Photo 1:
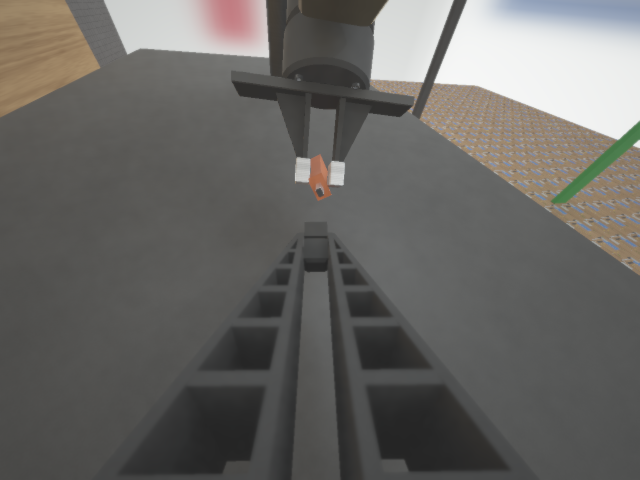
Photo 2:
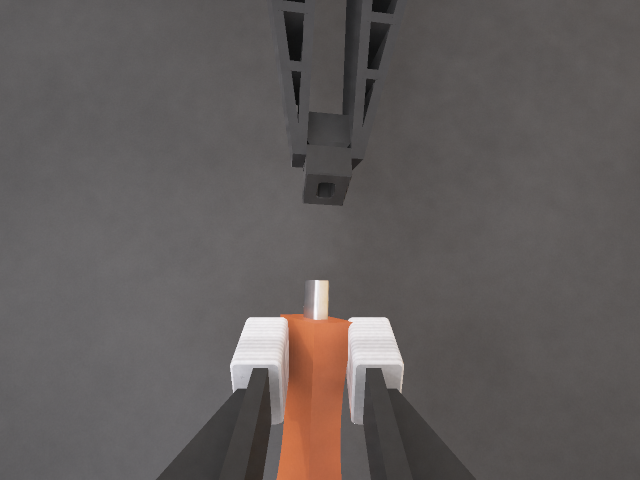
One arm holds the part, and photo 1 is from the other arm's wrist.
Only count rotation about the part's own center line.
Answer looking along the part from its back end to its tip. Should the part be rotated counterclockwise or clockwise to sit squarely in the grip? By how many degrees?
31.2° counterclockwise
